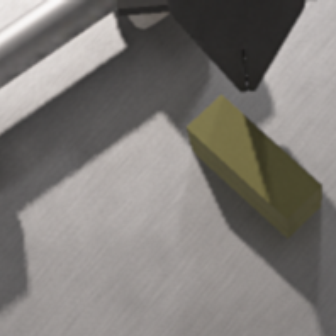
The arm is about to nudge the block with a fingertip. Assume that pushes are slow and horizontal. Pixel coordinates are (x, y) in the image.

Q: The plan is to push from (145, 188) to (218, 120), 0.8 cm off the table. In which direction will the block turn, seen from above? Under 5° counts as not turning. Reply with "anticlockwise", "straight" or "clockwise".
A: clockwise
